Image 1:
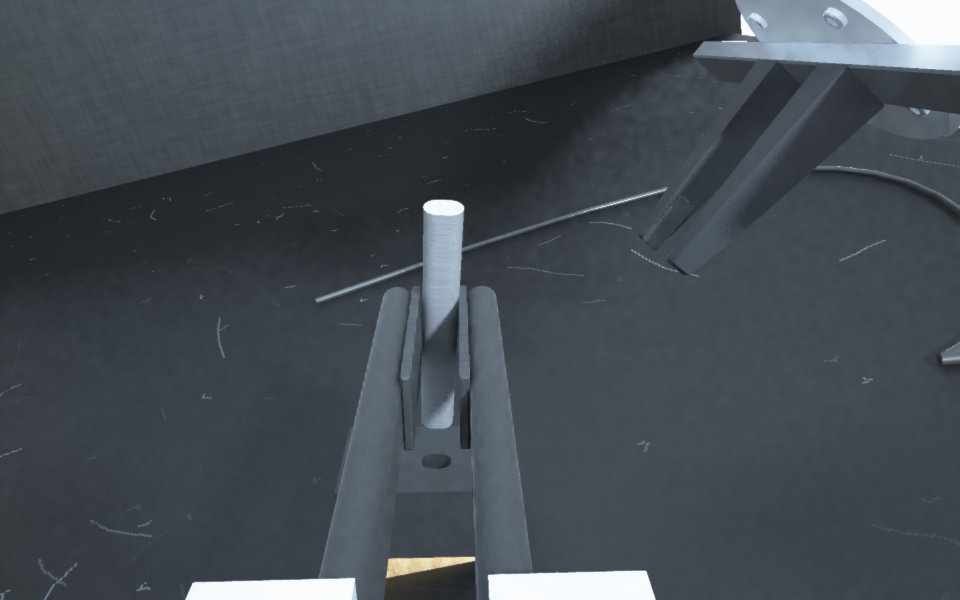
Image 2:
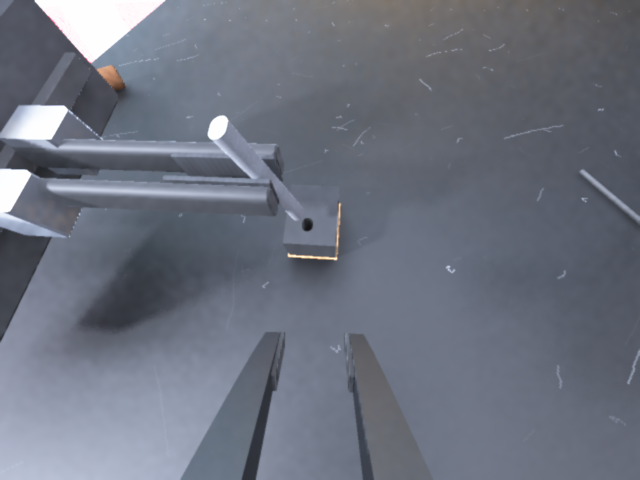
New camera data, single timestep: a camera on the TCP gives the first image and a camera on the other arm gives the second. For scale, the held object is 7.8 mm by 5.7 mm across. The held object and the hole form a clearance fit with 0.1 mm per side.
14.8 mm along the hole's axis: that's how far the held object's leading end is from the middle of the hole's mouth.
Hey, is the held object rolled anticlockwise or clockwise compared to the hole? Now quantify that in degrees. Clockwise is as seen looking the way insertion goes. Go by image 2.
0 degrees

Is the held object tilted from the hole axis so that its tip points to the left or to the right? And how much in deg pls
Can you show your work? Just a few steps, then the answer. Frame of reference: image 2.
Tip at [298, 213]
50 mm back along its center line: [239, 150]
If it were straight, that would be at [274, 141]
The difference has a component of 37.1 px to the left
At about 3.19 px/mm, that's 37.1 / 3.19 = 11.6 mm
Its back end leans asin(11.6 / 50) = 13° that way, so its tip points to the right
So: 13 degrees right
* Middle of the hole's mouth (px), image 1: [436, 461]
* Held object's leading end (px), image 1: [437, 419]
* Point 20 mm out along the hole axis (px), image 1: [434, 395]
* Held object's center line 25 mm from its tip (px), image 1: [439, 344]
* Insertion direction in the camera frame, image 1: [0.00, 0.91, 0.42]
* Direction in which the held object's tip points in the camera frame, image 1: [-0.06, 0.79, 0.62]
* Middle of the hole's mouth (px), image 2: [307, 224]
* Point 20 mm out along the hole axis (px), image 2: [302, 207]
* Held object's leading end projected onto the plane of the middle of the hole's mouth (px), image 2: [302, 225]
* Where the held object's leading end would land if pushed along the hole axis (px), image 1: [438, 468]

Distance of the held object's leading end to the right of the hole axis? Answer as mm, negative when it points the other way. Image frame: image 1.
0.5

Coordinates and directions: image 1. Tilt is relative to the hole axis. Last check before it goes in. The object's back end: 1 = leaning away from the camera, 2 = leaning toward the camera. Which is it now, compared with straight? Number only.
2
